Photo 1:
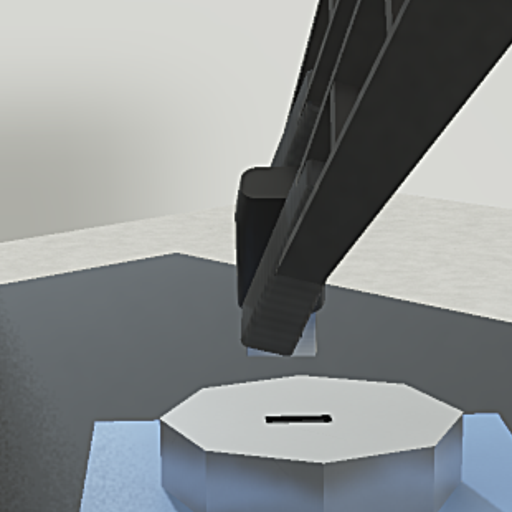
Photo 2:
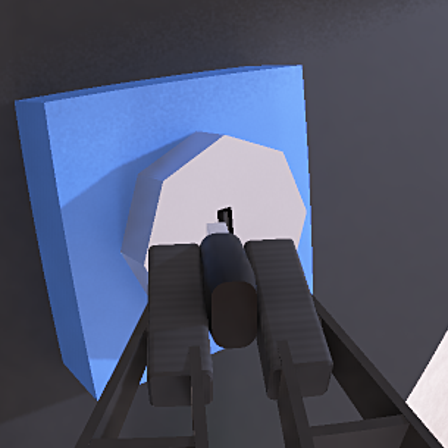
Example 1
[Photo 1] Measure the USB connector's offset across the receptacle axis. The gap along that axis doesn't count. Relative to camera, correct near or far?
Far
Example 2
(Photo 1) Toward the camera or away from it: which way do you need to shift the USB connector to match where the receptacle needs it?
Away
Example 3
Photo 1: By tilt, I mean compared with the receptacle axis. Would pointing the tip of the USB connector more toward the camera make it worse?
No
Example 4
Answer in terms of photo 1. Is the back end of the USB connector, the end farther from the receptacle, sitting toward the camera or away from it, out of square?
Toward the camera
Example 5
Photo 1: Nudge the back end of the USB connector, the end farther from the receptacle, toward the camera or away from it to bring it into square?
Away from it
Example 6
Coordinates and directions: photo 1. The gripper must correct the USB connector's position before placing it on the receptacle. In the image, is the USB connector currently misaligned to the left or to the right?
To the left
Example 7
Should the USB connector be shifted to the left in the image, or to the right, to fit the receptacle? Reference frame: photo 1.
It should be shifted to the right.
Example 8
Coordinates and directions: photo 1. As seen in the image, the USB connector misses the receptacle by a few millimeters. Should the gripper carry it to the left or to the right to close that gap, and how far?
To the right, 3.1 mm
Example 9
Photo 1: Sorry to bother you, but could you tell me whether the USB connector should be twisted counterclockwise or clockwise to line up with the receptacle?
Counterclockwise
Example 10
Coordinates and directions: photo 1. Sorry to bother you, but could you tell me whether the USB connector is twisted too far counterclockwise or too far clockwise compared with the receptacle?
Clockwise
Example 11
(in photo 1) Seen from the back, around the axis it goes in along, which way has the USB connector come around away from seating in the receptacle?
Clockwise
